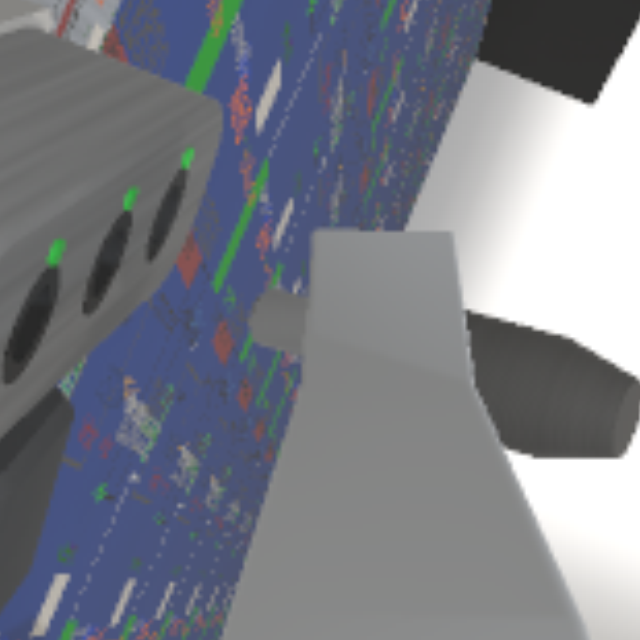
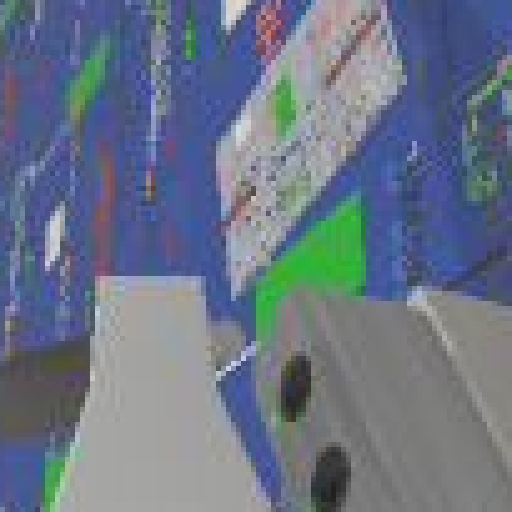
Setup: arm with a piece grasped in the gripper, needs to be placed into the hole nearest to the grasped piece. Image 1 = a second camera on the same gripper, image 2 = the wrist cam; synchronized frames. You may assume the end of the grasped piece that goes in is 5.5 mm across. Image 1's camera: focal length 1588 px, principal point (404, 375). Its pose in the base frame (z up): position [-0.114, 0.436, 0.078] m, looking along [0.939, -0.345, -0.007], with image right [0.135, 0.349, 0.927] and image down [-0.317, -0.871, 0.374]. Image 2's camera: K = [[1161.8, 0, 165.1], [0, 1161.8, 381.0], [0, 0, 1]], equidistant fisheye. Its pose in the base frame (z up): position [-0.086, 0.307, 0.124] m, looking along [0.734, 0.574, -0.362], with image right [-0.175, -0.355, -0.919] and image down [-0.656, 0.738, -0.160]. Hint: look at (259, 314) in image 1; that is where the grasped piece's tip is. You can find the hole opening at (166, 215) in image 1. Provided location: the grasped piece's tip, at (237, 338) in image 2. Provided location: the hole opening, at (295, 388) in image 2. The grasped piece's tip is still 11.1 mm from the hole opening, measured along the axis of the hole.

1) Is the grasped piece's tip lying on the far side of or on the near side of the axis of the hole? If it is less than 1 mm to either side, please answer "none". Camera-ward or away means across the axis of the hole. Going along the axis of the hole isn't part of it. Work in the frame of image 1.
Far side
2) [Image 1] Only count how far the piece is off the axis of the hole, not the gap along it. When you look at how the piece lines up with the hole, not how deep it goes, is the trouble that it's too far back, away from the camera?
Yes
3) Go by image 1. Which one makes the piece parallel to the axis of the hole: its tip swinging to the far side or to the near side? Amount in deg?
23 deg to the near side
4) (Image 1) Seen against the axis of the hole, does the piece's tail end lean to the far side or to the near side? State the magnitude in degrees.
23 deg to the near side
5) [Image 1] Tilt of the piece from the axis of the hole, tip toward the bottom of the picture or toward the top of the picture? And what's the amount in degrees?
6 deg down
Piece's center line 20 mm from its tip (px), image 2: (99, 375)
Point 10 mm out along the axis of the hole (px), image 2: (228, 376)
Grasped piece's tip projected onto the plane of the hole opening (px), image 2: (312, 353)
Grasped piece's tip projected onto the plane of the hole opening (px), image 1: (149, 269)
